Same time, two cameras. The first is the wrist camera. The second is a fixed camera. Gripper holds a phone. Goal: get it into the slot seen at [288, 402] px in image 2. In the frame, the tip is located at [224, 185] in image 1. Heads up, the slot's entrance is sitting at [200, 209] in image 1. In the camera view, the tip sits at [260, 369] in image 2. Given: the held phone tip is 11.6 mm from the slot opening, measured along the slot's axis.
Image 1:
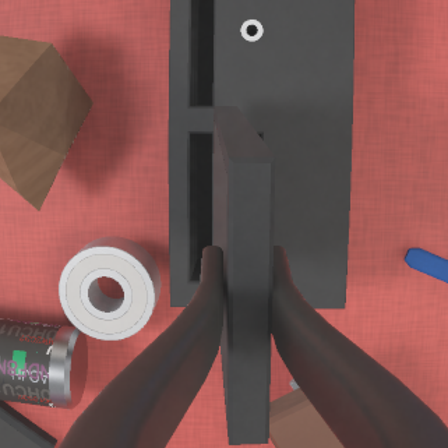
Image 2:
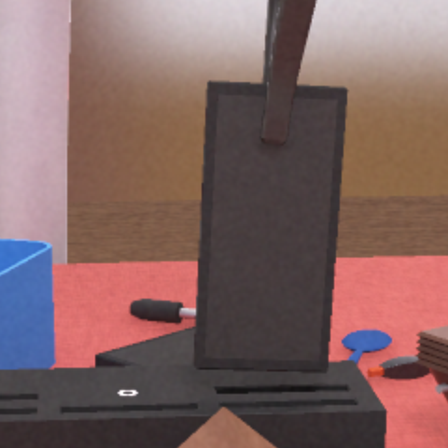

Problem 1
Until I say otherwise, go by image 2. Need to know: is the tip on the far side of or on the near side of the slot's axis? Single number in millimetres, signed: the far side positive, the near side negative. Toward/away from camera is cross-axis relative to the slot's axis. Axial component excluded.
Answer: +8
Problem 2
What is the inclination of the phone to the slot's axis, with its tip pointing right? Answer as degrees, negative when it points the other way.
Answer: -3
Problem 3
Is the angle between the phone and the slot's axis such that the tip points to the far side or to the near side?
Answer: near side
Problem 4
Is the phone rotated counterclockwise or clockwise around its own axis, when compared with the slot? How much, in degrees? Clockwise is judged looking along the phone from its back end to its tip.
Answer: 0°
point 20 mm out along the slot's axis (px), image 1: [196, 219]
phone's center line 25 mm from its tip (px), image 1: [227, 201]
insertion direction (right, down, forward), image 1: [-0.01, -0.14, 0.99]
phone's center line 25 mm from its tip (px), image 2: [263, 309]
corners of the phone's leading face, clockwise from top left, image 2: [195, 365], [322, 369], [325, 372], [196, 369]
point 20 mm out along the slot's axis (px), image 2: [289, 355]
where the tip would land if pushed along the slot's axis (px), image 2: [259, 395]
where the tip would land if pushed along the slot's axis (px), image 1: [226, 180]
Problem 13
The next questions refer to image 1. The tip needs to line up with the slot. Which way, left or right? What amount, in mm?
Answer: 9 mm left
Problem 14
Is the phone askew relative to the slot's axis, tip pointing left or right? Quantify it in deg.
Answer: 5° left
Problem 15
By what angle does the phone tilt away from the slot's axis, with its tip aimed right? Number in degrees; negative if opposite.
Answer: -5
